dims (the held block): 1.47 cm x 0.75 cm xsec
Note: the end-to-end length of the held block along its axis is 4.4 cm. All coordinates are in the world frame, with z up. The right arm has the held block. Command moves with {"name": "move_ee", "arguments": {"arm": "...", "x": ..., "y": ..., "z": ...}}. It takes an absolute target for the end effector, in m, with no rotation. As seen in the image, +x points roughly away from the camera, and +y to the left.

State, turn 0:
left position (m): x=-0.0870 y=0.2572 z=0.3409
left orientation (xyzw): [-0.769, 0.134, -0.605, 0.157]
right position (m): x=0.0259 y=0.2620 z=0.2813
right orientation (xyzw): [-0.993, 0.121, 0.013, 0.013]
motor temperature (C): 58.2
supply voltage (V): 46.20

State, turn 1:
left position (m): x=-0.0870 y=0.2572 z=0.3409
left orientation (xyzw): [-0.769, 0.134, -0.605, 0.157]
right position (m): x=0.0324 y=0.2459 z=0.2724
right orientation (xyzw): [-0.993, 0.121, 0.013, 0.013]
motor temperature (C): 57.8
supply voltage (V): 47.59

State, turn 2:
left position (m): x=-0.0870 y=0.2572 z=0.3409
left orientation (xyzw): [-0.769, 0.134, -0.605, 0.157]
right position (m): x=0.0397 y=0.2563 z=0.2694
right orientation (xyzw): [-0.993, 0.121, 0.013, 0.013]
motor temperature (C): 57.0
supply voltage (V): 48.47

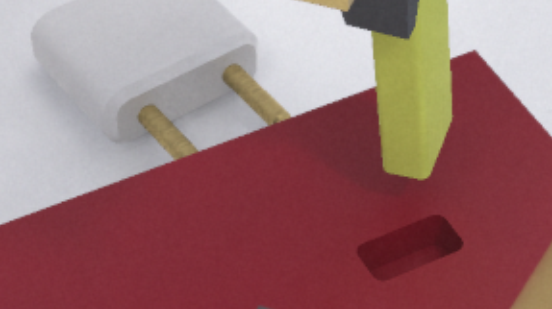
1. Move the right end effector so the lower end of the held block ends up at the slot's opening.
{"name": "move_ee", "arguments": {"arm": "right", "x": 0.0255, "y": 0.2566, "z": 0.2617}}
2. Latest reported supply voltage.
48.47 V
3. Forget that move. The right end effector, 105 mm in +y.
{"name": "move_ee", "arguments": {"arm": "right", "x": 0.0397, "y": 0.3613, "z": 0.2694}}
